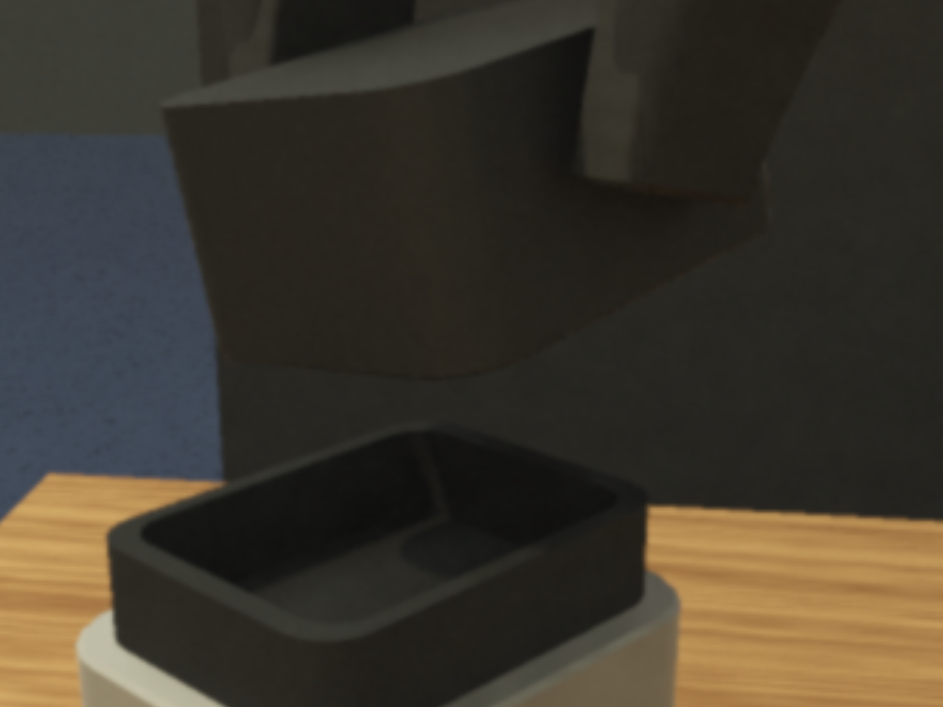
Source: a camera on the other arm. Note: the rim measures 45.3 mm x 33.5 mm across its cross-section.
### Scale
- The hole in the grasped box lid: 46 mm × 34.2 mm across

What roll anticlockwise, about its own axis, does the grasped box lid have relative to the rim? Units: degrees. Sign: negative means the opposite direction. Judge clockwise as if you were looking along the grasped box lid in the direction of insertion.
+1

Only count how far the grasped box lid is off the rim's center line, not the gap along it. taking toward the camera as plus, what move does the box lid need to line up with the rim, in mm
+12 mm

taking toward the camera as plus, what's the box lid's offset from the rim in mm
-12 mm

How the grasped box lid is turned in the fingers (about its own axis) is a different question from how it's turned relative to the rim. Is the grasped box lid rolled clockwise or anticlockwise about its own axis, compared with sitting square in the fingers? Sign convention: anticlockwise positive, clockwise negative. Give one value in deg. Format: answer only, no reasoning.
0

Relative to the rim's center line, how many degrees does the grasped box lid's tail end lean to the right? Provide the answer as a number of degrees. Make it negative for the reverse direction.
-11

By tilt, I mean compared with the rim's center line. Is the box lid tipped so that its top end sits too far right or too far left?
left

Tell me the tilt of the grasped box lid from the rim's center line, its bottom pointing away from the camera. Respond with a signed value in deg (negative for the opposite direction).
-1
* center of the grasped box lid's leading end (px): [498, 285]
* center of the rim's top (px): [382, 513]
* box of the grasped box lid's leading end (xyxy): [192, 215, 798, 386]
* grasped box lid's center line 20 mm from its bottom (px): [461, 80]
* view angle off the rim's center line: 67°
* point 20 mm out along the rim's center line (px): [379, 311]
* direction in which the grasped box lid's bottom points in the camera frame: [0.20, 0.92, 0.33]
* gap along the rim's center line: 19 mm
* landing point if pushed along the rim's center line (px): [496, 466]
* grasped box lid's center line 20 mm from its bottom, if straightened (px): [501, 77]
